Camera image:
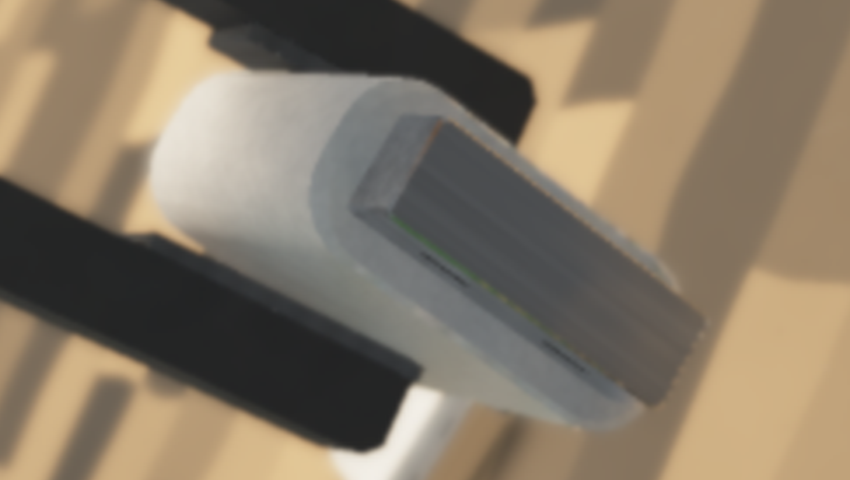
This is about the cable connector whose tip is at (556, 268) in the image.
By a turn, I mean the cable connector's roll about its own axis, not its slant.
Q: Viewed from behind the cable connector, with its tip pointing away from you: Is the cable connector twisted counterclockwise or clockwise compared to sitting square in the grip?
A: Counterclockwise
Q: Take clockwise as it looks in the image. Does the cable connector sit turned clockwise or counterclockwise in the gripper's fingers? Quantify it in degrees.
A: Clockwise, 6°
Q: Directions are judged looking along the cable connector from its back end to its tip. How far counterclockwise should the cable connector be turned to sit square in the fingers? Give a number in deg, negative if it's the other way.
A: -6
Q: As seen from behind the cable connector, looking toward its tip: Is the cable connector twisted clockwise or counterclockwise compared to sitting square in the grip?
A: Counterclockwise
